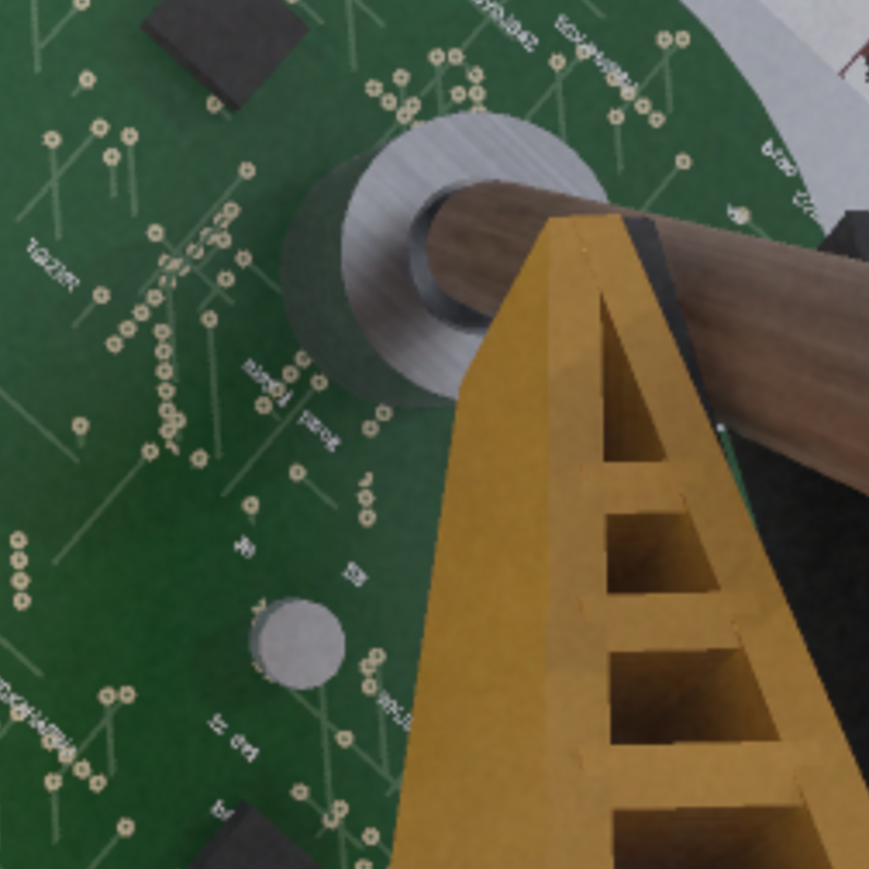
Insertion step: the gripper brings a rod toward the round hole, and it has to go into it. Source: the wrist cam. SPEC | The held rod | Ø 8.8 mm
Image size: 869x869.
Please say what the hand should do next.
Tilt the rod's rear end 12.1 degrees up in the image and 9.9 degrees away from the camera, pivoting on its tip. Shift the rod 0.0007 m down in the image and 0.0005 m away from the camera. Then guide it straight in.
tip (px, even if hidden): (488,243)
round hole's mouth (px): (482,256)
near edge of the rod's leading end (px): (433,256)
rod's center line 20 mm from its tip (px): (610,285)
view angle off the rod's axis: 20.3 degrees
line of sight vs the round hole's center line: 26.2 degrees
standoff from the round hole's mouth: 0.0024 m
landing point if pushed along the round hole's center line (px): (472,248)
